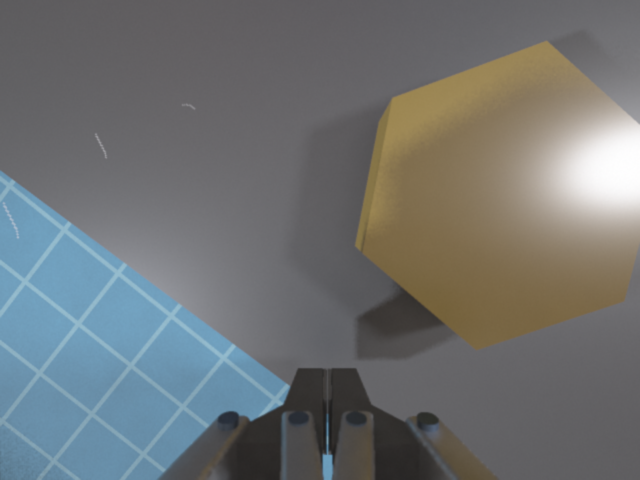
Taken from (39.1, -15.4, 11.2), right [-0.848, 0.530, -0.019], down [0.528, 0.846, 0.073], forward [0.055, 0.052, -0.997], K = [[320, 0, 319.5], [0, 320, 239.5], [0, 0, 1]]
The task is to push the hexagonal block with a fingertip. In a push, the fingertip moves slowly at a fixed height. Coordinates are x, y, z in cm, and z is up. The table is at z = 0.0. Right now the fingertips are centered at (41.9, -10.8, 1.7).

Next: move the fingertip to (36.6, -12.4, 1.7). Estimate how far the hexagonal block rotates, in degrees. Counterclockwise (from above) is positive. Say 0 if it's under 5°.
0

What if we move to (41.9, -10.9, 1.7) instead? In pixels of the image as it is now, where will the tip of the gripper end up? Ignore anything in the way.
(325, 388)

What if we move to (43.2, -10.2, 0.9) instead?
(304, 410)
